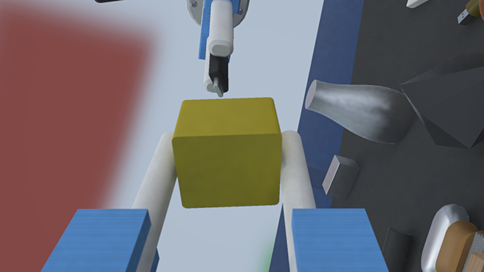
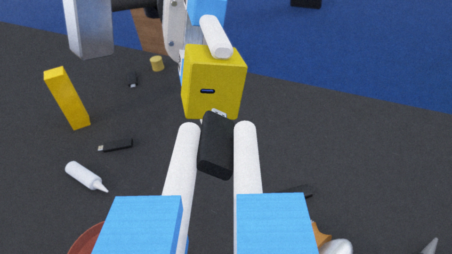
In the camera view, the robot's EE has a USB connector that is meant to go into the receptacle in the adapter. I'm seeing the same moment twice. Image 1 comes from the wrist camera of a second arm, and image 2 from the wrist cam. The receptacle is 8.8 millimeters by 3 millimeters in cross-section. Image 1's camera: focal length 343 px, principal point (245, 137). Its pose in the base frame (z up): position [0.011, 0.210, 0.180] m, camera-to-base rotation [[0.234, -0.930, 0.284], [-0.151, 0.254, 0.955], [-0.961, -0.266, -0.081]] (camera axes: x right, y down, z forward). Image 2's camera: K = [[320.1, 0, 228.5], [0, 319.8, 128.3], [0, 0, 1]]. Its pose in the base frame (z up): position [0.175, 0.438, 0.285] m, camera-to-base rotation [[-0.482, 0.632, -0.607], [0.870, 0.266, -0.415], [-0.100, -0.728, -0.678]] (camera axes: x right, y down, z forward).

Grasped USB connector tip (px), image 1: (218, 91)
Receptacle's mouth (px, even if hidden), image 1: (226, 121)
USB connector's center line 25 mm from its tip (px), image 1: (219, 62)
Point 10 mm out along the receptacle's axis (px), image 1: (226, 110)
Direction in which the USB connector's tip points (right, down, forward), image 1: [0.04, 0.72, -0.69]
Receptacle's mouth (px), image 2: (207, 91)
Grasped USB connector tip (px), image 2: (219, 112)
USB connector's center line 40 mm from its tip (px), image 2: (215, 164)
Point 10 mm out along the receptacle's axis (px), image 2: (210, 99)
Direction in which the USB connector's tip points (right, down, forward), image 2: [0.01, -0.55, 0.84]
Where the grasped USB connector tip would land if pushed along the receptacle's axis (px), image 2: (208, 84)
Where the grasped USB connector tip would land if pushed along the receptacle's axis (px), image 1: (216, 122)

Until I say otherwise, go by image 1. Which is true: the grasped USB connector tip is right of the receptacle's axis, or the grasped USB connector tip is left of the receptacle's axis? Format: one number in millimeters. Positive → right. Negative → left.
-4

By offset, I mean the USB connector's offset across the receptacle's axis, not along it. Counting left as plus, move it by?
-4 mm

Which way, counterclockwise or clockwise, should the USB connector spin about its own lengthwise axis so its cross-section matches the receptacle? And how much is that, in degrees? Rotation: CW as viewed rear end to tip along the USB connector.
Counterclockwise, 18°

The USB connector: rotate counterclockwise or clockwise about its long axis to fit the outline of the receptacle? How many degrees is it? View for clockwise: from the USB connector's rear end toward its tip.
Counterclockwise, 18°

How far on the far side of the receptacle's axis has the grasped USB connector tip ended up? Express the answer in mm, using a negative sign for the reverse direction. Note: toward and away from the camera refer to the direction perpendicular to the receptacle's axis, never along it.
1

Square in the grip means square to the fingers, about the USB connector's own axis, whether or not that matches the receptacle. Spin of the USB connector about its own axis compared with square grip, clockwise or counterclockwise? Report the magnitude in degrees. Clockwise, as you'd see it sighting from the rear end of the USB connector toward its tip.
Clockwise, 30°

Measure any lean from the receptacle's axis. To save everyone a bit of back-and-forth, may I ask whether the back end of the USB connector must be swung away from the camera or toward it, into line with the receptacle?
Away

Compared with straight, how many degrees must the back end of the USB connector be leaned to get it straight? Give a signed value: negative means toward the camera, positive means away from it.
+13°

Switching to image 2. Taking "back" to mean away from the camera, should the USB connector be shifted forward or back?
back

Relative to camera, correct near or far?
Far
